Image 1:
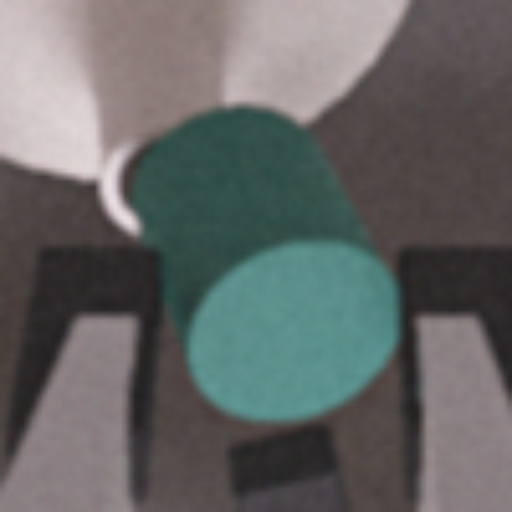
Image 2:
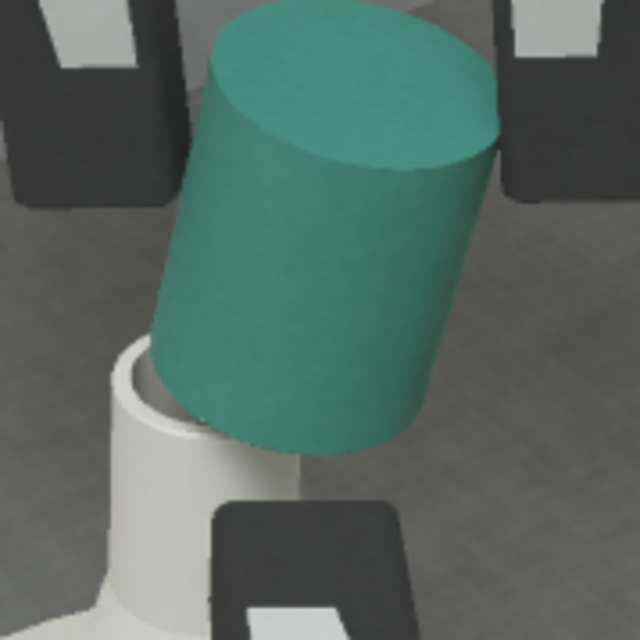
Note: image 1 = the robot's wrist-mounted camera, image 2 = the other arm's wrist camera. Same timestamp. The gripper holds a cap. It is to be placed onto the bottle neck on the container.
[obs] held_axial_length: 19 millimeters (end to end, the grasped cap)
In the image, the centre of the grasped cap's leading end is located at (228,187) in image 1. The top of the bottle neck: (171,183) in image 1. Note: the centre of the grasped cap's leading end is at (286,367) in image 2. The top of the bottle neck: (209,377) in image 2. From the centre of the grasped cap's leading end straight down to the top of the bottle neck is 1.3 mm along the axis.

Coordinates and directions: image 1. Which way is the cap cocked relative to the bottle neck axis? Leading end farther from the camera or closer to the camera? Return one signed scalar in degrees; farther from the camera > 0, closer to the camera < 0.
-1
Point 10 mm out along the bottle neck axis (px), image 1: (182,257)
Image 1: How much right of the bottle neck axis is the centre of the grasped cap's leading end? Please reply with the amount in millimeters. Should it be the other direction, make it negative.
4.3
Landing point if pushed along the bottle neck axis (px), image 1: (226,178)
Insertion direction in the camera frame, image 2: [0.01, 0.79, 0.62]
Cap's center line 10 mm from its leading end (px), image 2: (323,222)
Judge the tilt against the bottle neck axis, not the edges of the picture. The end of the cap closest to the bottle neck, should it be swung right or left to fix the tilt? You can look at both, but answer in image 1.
It should be swung right.
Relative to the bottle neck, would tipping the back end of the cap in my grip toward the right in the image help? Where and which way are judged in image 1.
No
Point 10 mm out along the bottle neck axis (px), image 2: (215,229)
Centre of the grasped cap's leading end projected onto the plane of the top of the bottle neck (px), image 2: (285,385)
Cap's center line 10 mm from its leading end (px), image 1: (262,260)
